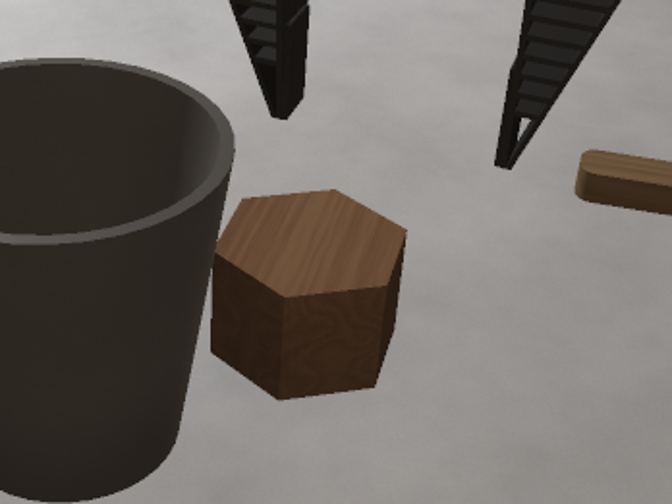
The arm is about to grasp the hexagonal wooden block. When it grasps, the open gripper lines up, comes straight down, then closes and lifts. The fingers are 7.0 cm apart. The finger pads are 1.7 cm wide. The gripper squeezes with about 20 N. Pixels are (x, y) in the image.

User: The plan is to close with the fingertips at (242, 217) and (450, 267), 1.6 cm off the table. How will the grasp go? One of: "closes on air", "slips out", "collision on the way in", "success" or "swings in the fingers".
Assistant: slips out
